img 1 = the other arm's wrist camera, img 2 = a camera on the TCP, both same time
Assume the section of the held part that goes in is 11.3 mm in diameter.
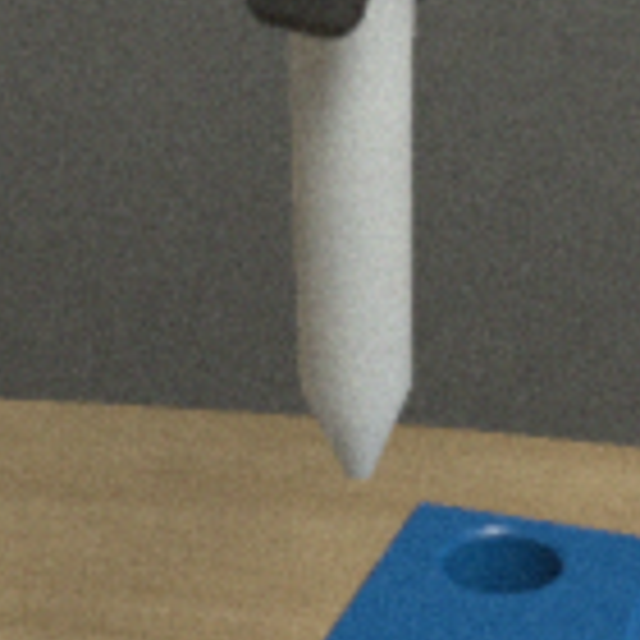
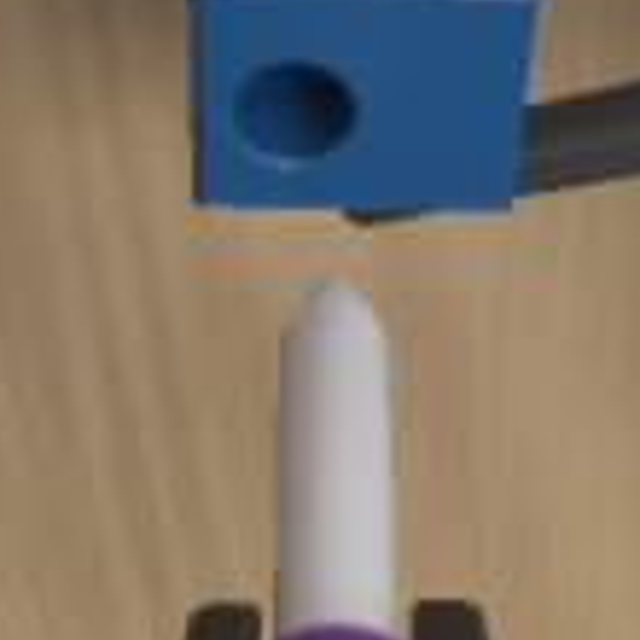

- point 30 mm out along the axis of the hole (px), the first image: x=510, y=301
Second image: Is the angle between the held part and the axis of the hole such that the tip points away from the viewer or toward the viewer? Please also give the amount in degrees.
0 degrees
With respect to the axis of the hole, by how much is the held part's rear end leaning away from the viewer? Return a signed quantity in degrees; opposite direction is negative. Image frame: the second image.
0
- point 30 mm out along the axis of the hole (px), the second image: x=288, y=293
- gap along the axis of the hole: 11 mm
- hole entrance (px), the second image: x=293, y=115
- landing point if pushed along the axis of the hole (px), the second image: x=332, y=222
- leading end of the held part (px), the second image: x=332, y=282
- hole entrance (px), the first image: x=502, y=559
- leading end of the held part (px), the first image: x=358, y=473
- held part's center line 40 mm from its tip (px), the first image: x=351, y=98
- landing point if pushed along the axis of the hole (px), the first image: x=361, y=560
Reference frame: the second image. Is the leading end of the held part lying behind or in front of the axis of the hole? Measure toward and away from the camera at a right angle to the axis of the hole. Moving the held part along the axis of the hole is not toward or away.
behind
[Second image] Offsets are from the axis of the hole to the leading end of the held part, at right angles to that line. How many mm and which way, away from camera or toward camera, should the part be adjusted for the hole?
15 mm toward the camera.
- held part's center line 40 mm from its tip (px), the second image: x=335, y=557
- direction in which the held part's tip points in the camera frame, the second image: [-0.05, -0.82, 0.57]
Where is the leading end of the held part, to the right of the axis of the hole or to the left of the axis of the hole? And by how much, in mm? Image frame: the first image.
left, 15 mm
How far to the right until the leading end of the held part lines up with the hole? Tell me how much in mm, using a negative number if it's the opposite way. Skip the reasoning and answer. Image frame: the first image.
15
